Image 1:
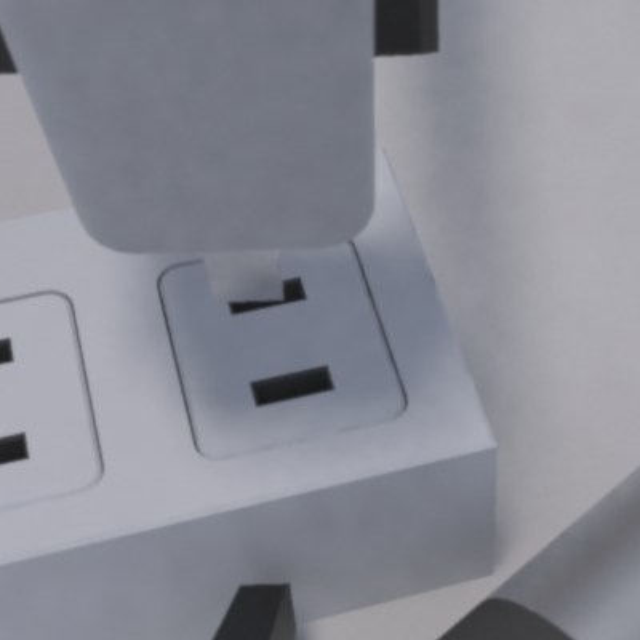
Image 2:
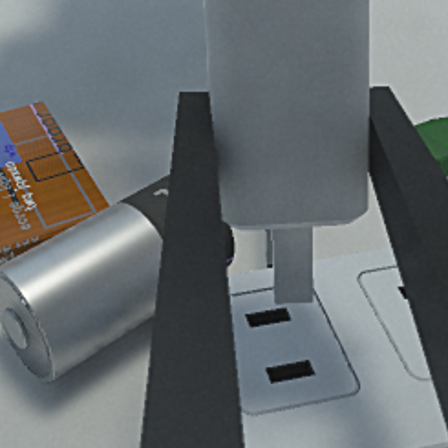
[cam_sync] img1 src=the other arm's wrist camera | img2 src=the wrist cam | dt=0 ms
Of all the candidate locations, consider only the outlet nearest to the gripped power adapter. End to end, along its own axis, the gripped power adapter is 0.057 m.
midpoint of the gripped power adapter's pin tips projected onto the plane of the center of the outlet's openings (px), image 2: [284, 342]
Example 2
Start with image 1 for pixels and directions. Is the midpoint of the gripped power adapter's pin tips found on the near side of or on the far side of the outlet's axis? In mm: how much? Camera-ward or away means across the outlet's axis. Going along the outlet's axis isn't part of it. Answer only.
near side, 0.1 mm
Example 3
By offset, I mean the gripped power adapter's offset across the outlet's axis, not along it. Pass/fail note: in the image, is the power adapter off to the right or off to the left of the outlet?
Off to the left
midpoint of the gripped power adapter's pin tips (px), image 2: [288, 281]
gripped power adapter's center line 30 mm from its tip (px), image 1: [205, 12]
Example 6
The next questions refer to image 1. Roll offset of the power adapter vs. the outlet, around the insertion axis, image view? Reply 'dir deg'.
cw 11.3
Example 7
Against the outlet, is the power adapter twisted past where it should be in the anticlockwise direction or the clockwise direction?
clockwise
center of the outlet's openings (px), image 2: [278, 343]
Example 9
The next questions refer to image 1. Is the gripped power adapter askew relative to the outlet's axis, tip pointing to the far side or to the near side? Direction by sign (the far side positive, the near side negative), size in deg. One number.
13.8
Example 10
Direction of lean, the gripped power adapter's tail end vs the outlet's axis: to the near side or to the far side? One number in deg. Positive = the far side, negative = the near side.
-13.8
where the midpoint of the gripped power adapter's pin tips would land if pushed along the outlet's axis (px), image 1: [268, 342]
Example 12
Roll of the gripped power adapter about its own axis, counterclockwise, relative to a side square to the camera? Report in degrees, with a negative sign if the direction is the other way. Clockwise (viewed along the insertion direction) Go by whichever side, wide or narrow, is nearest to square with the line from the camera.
-7.3
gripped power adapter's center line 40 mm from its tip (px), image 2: [282, 58]
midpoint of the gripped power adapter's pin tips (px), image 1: [247, 235]
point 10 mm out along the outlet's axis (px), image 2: [281, 304]
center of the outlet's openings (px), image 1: [278, 339]
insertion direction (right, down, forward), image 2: [0.03, 0.84, 0.54]
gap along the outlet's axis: 15.3 mm
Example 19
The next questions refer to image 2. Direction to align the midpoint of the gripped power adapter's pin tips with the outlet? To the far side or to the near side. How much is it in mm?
near side, 0.4 mm
